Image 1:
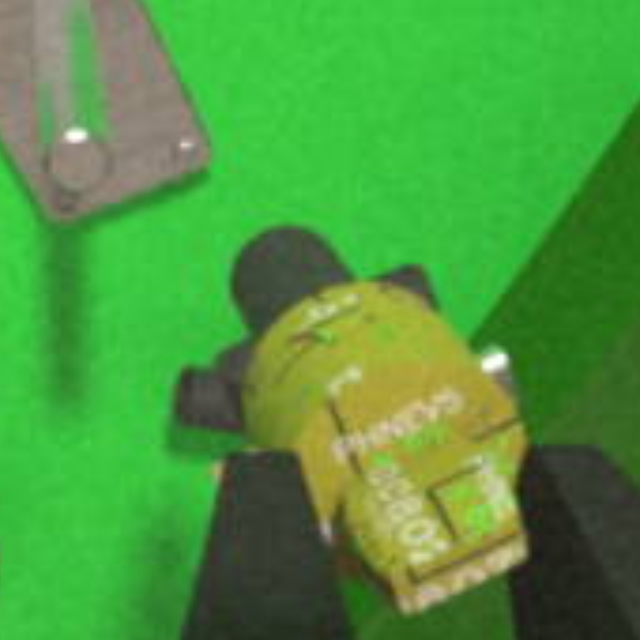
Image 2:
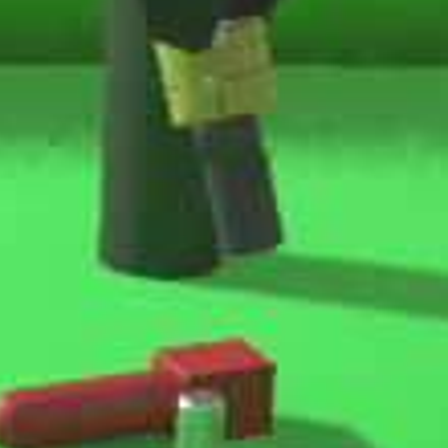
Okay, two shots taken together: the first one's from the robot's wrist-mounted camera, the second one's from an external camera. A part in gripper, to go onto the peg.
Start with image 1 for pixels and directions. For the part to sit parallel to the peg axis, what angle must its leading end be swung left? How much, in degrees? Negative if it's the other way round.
-5

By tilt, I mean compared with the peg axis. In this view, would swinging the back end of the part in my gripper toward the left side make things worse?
No
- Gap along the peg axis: 27.1 mm
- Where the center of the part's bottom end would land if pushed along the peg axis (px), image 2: (246, 361)
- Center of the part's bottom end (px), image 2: (254, 248)
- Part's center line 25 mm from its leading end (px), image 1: (338, 363)
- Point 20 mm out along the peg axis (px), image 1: (85, 249)
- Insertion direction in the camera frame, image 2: [-0.03, 0.90, 0.44]
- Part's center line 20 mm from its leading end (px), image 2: (235, 160)
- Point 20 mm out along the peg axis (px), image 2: (206, 312)
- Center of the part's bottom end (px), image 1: (284, 278)
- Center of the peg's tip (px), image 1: (77, 164)

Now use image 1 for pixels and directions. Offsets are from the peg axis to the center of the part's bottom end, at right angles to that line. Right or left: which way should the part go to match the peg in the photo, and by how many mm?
Left, 24.1 mm

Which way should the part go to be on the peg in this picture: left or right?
left
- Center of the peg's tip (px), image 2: (201, 397)
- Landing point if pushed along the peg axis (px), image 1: (249, 160)

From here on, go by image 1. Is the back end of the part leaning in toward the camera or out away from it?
toward

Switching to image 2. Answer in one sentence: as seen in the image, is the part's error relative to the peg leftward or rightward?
Its error is rightward.

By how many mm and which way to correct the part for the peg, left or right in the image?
9.5 mm left

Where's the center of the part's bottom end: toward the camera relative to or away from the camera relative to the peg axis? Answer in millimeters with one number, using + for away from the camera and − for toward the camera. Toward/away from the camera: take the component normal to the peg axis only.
+22.7

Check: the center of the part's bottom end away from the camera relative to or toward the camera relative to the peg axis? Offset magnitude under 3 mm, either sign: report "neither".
Away
